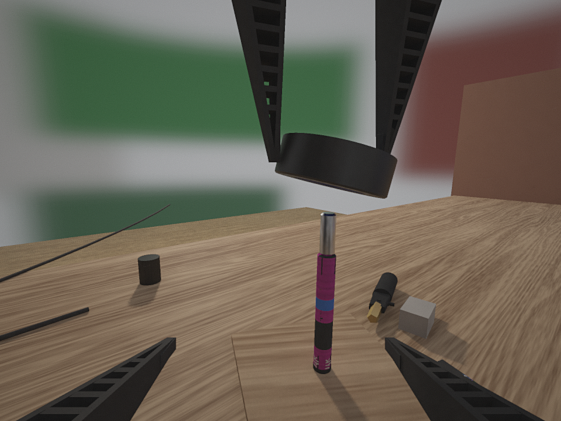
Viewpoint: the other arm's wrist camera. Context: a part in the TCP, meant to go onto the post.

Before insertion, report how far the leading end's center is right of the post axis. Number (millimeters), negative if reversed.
-0.6
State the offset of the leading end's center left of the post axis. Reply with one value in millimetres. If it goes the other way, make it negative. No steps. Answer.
0.6
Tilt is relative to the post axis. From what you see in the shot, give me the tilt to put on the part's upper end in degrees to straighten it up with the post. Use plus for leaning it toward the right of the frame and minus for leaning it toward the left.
-12°
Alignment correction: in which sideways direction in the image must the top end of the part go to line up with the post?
Left
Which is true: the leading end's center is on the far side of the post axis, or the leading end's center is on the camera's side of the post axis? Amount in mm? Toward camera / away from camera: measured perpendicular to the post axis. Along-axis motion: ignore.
Hard to tell from this view: somewhere between 3.0 mm to the camera's side and 10.0 mm to the far side. I'd look again from closer, or from another side.
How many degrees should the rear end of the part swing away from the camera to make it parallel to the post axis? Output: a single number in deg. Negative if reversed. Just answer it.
-6
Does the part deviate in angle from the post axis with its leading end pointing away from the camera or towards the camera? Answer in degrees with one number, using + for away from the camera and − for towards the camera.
-6
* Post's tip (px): [328, 212]
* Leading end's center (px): [328, 185]
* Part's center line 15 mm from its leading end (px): [336, 155]
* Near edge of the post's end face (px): [328, 213]
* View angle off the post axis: 80 degrees
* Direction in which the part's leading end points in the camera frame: [-0.24, 0.97, 0.10]
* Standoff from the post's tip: 13.5 mm
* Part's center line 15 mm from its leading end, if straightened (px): [329, 154]
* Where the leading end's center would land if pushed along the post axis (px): [327, 212]
